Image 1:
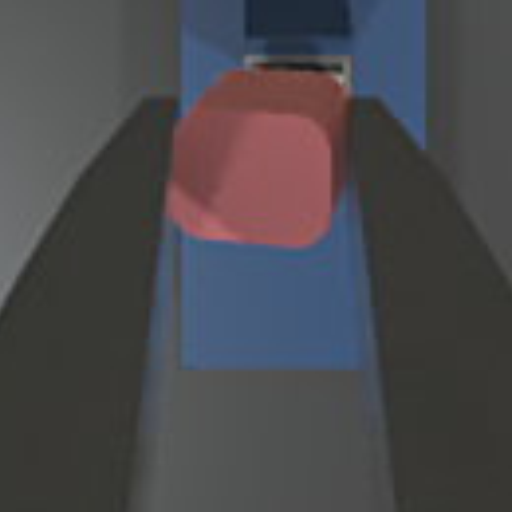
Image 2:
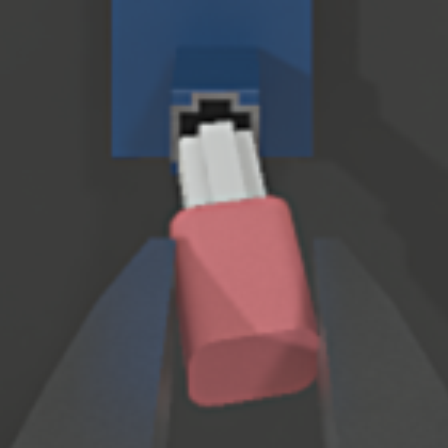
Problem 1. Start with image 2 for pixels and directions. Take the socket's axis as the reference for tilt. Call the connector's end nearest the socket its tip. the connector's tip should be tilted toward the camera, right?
no
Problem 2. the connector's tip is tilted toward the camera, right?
yes
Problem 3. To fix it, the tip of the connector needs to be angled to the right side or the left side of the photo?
It needs to be angled to the right side.
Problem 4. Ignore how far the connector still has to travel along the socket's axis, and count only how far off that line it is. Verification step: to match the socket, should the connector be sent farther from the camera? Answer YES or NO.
NO
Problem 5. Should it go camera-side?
Yes.
